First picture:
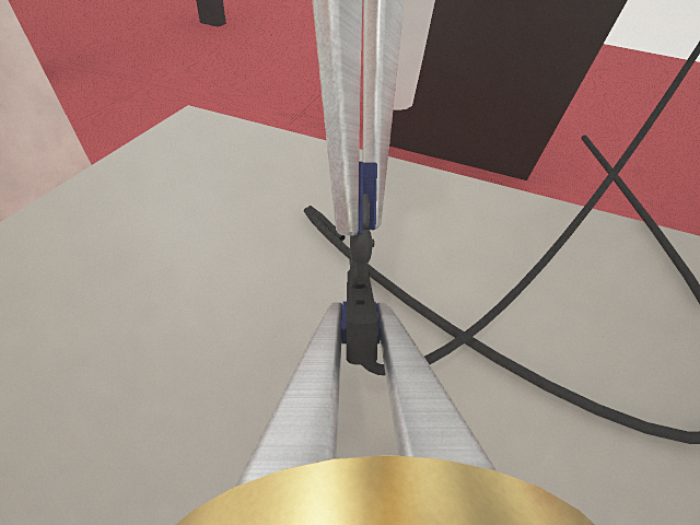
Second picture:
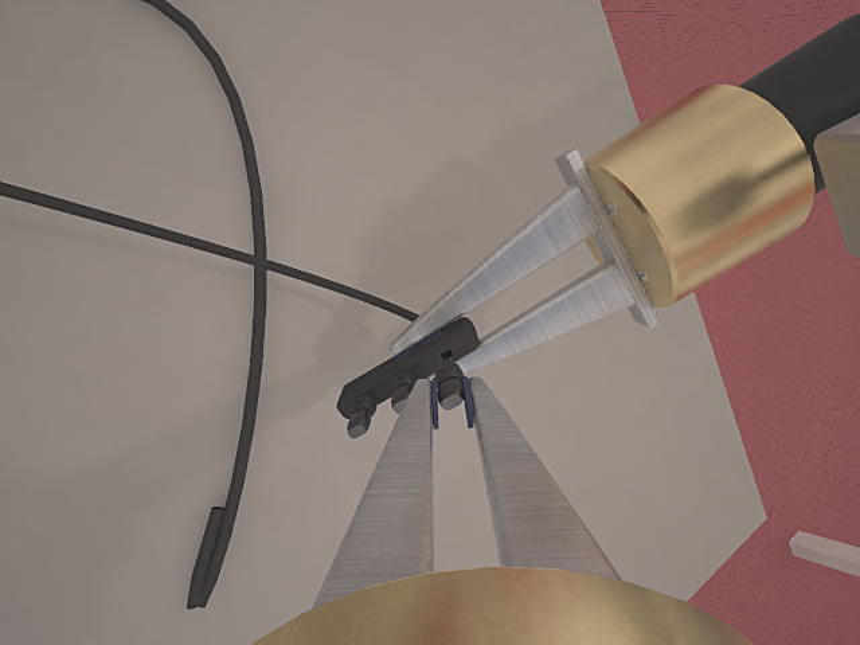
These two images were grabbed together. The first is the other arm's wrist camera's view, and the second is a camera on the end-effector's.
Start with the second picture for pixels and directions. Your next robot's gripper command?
It's lined up and straight, so guide it straight in.
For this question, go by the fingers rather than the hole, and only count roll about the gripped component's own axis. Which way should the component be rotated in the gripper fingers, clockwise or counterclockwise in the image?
Clockwise
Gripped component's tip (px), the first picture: (360, 283)
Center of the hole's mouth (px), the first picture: (360, 302)
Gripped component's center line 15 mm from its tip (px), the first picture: (360, 246)
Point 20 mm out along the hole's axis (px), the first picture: (360, 254)
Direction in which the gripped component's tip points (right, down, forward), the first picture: [0.01, 0.98, 0.22]
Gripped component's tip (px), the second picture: (447, 361)
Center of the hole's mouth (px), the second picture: (446, 354)
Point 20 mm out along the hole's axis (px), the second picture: (448, 373)
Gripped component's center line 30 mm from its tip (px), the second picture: (450, 395)
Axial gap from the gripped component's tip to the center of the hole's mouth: 8.2 mm
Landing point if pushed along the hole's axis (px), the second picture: (446, 354)
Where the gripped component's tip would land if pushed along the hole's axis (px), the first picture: (360, 302)
